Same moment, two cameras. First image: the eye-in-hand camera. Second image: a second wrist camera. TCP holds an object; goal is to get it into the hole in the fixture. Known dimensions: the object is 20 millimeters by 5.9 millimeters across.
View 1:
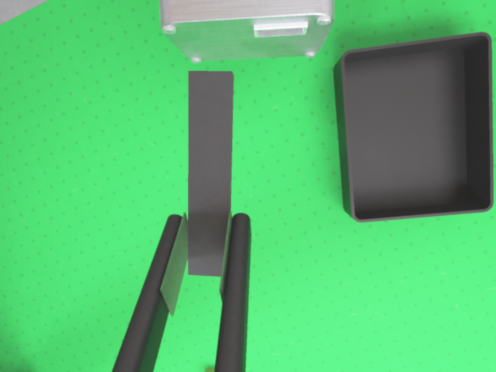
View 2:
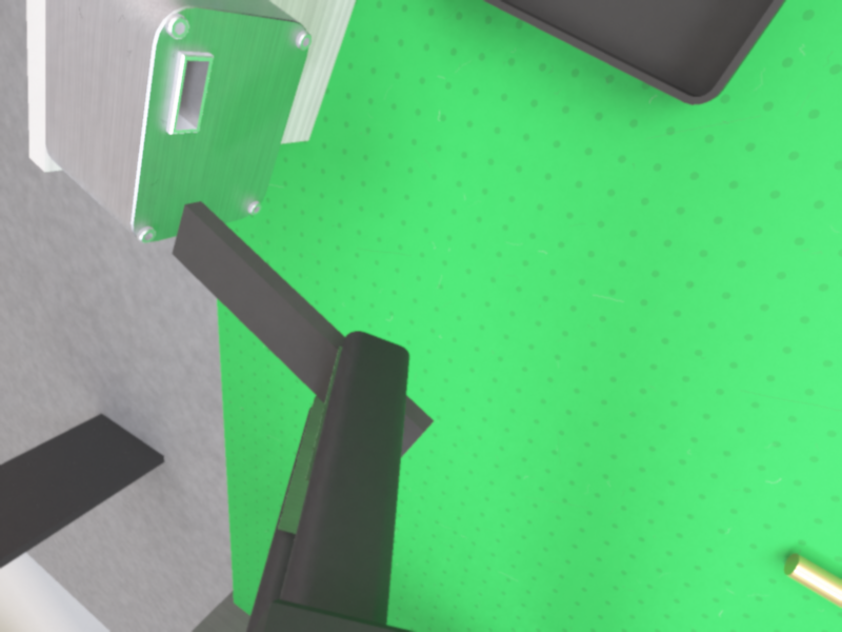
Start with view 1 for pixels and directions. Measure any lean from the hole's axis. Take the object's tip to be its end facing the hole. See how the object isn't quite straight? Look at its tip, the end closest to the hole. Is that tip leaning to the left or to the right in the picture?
Right
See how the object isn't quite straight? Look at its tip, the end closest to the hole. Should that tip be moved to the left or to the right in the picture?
Left
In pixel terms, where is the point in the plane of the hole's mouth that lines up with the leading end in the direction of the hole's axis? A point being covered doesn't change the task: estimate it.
(209, 26)
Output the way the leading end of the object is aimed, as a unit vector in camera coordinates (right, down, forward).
[0.03, -0.99, -0.14]
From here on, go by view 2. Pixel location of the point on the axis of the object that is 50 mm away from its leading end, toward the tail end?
(297, 334)
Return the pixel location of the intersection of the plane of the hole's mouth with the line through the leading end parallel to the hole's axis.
(144, 191)
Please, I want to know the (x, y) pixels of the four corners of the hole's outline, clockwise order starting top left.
(187, 60), (209, 61), (196, 128), (175, 130)
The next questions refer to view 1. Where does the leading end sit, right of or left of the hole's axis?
Left
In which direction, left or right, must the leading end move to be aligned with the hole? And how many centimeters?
Right, 3.26 cm
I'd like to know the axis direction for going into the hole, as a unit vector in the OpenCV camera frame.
[-0.02, -0.99, -0.13]
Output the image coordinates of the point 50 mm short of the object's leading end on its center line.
(210, 181)
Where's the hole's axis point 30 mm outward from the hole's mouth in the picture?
(280, 97)
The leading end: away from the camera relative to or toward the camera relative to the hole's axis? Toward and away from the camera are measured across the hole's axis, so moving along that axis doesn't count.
Toward
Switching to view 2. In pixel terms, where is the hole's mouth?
(192, 96)
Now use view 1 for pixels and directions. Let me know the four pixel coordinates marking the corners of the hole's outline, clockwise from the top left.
(257, 30), (304, 27), (302, 34), (257, 36)
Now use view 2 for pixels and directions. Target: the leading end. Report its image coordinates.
(185, 227)
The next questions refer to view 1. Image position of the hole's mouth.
(280, 32)
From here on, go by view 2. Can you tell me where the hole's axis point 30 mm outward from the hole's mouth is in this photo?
(261, 152)
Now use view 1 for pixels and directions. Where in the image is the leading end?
(211, 72)
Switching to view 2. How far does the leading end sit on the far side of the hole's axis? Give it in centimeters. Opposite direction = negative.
1.16
